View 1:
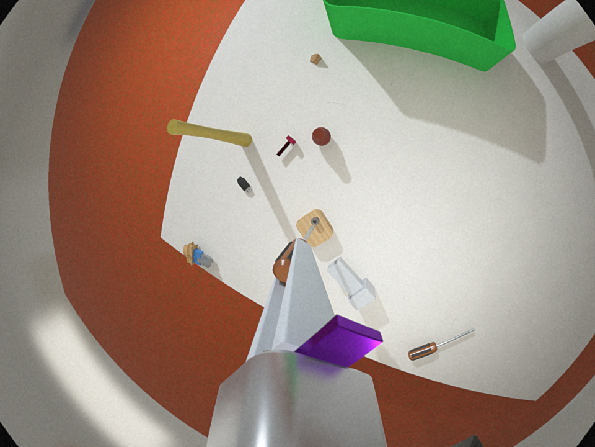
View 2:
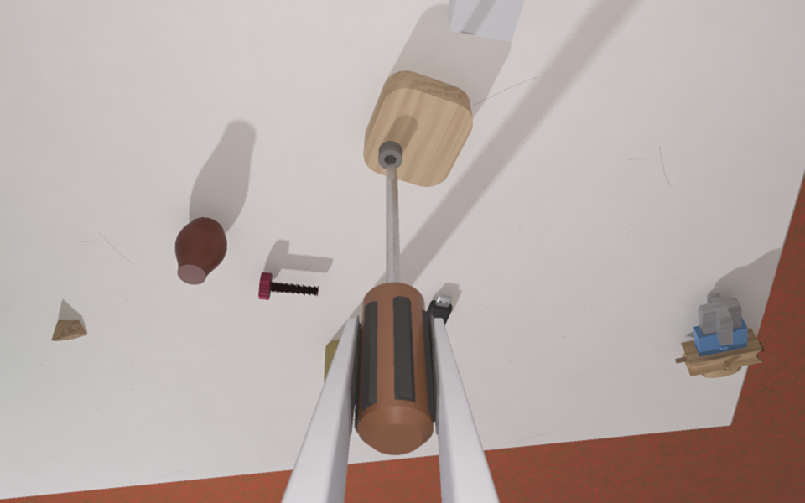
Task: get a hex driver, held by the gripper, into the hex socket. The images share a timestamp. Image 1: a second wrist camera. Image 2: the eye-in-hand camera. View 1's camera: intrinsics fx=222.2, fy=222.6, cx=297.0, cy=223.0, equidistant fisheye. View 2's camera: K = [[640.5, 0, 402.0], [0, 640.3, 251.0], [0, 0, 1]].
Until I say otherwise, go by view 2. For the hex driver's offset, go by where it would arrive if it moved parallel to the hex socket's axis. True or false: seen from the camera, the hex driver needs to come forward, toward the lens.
False

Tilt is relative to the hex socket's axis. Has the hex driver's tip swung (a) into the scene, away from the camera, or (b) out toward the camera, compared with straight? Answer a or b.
a

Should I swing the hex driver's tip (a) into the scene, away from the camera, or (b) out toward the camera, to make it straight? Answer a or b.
b

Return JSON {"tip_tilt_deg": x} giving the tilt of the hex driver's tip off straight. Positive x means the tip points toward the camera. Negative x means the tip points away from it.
{"tip_tilt_deg": -3}
